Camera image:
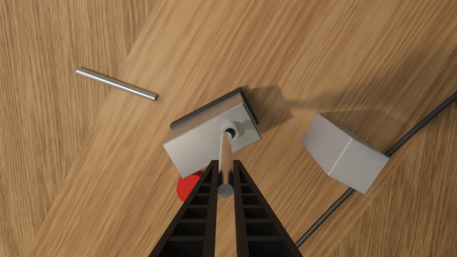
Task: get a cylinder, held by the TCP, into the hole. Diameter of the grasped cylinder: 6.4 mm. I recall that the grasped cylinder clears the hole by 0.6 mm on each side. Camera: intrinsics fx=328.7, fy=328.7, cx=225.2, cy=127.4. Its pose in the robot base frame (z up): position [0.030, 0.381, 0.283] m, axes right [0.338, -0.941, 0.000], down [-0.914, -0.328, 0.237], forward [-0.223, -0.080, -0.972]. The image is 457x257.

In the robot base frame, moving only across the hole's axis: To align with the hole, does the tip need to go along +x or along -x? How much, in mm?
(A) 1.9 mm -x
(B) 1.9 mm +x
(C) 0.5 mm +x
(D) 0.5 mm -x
A
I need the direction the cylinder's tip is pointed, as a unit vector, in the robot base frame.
[0.05, 0.01, -1.00]
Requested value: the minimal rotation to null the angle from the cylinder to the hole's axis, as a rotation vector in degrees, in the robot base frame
[-1, 3, 0]
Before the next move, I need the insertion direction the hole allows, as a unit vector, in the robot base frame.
[0.00, 0.00, -1.00]
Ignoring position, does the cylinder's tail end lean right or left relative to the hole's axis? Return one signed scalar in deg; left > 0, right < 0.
0
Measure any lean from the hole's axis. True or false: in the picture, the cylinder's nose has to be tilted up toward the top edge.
False
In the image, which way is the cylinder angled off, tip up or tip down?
Tip up
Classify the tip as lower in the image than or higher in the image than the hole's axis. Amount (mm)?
Higher, 2.9 mm
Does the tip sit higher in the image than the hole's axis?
Yes
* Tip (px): [226, 136]
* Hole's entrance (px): [230, 133]
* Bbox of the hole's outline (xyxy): [224, 128, 235, 139]
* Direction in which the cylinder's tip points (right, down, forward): [0.01, -0.29, 0.96]
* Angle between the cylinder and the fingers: 3 degrees
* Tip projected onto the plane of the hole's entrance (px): [226, 129]
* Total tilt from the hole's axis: 3 degrees
